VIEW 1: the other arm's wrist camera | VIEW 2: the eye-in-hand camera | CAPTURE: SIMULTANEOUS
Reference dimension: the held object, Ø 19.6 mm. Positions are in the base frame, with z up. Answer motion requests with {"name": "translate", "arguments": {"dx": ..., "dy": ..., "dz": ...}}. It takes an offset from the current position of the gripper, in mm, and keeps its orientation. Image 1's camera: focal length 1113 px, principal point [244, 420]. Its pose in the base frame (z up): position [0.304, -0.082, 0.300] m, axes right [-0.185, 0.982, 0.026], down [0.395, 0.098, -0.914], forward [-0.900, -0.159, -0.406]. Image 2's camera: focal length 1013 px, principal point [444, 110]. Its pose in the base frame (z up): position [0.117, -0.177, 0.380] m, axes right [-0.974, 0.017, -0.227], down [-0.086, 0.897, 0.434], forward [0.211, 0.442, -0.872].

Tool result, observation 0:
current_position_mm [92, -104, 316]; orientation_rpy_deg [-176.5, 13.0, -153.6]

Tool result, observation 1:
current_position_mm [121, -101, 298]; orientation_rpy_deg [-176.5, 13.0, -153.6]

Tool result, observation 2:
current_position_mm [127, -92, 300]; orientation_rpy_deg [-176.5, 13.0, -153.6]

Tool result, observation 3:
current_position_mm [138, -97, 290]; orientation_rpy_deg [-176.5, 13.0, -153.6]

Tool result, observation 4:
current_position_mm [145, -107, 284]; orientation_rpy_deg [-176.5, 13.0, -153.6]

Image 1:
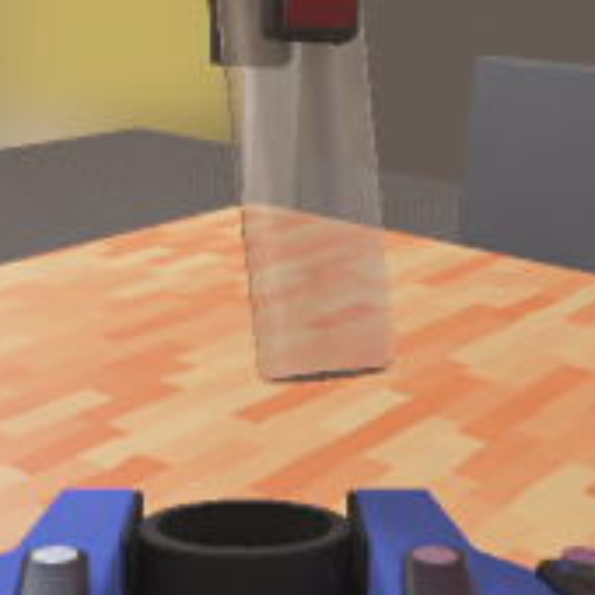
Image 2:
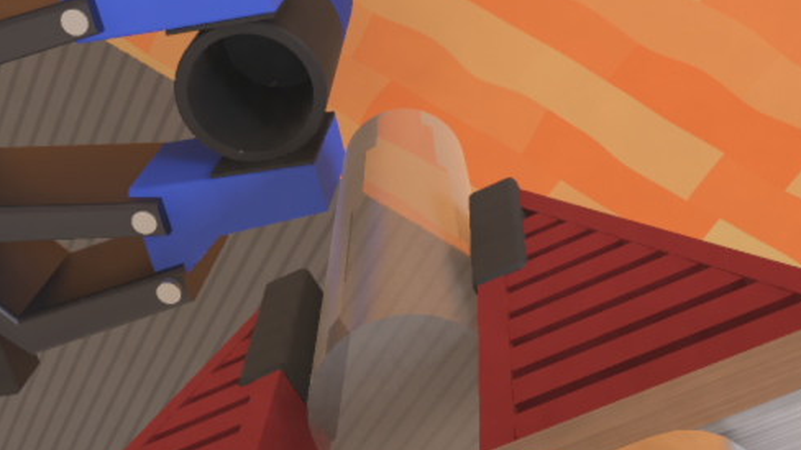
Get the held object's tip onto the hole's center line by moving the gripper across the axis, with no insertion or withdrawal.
{"name": "translate", "arguments": {"dx": 26, "dy": -7, "dz": 6}}
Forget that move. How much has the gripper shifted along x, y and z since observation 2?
[18, -15, -16]
